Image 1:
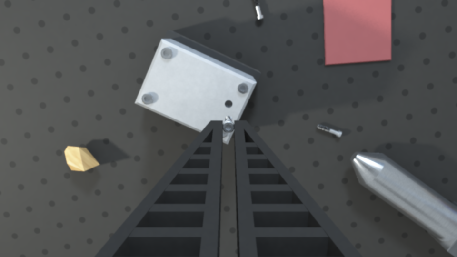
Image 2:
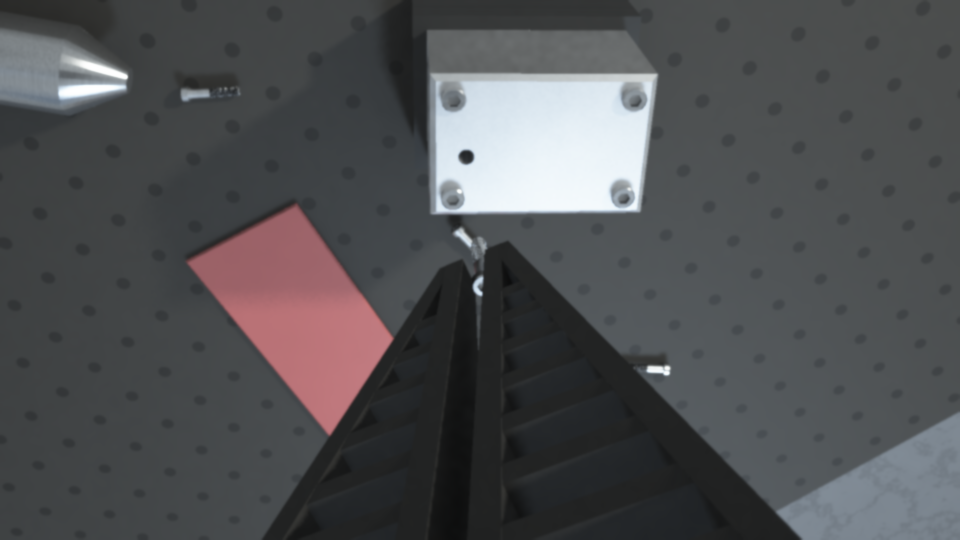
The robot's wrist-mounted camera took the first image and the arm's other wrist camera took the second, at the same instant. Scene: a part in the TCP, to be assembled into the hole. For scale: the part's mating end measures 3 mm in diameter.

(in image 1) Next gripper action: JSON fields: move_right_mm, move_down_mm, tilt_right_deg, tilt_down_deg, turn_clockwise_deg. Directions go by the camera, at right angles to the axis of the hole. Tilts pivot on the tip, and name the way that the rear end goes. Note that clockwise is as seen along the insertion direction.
{"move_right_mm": 0.0, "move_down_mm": 0.1, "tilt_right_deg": 0, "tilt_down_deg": -1, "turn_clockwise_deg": 0}
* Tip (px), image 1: (228, 118)
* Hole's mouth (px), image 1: (228, 103)
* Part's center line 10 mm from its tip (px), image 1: (228, 123)
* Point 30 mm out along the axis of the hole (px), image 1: (228, 113)
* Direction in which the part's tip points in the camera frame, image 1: [0.00, -0.22, 0.98]
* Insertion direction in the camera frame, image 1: [0.00, -0.21, 0.98]
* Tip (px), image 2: (478, 243)
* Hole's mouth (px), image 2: (466, 157)
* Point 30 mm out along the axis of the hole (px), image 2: (473, 213)
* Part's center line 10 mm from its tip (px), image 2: (481, 268)
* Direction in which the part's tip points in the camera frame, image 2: [-0.07, -0.50, 0.86]
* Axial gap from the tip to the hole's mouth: 43.1 mm
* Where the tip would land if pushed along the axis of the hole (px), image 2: (466, 157)
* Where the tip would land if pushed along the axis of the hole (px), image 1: (228, 103)
